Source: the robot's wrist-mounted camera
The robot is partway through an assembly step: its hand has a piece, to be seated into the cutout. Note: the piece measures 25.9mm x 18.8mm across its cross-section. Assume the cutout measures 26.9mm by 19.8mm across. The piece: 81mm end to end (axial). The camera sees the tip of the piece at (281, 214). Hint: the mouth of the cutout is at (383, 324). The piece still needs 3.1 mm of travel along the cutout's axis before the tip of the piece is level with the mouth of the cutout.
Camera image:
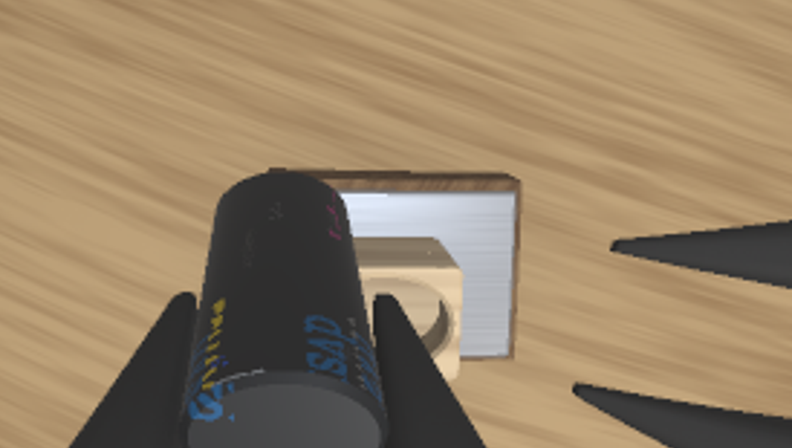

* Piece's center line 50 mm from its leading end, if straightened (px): (268, 258)
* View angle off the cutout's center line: 14°
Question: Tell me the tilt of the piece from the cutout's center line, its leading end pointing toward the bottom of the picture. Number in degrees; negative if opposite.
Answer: -13
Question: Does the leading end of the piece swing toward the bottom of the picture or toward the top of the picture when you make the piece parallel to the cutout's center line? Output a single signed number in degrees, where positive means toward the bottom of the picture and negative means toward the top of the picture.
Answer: 13
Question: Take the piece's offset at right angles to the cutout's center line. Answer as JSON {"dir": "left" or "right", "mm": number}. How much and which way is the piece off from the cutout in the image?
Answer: {"dir": "left", "mm": 20.3}
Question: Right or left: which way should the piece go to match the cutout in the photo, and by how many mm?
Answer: Right, 20.3 mm
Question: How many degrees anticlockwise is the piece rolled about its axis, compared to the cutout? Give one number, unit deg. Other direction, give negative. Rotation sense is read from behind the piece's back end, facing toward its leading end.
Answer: 2
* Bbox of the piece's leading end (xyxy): [222, 175, 340, 252]
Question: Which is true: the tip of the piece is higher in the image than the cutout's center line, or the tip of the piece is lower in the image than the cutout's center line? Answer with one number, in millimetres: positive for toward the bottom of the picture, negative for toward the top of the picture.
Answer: -23.5
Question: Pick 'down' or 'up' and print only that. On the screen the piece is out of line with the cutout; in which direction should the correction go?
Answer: down
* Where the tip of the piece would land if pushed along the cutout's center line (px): (281, 212)
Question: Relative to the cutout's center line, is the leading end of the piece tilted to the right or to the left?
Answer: Left
